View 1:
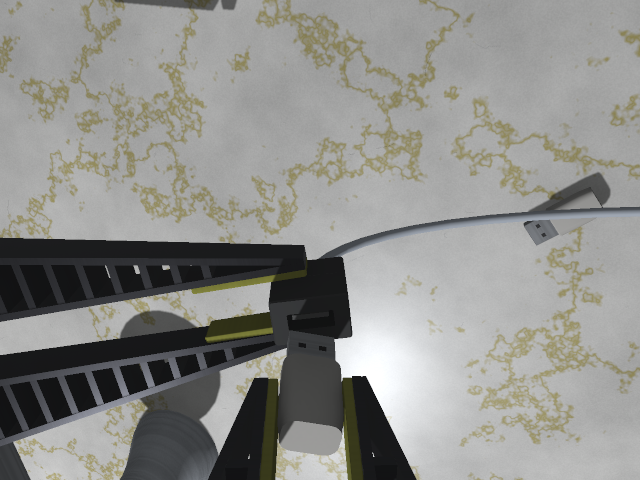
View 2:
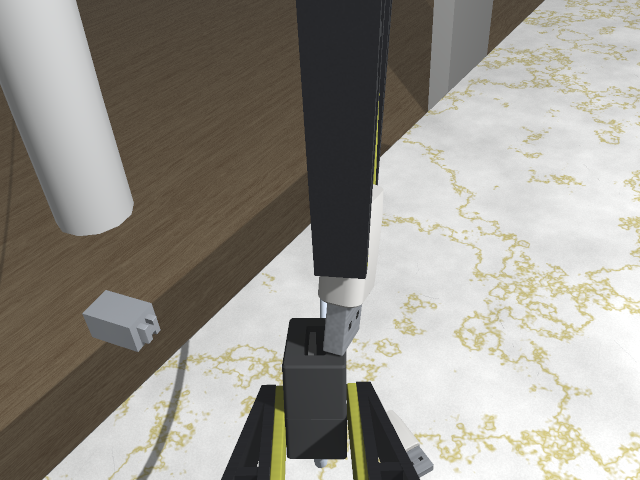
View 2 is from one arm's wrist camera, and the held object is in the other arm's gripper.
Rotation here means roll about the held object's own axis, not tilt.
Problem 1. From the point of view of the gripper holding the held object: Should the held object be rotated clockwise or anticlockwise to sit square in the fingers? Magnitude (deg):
12.2° anticlockwise
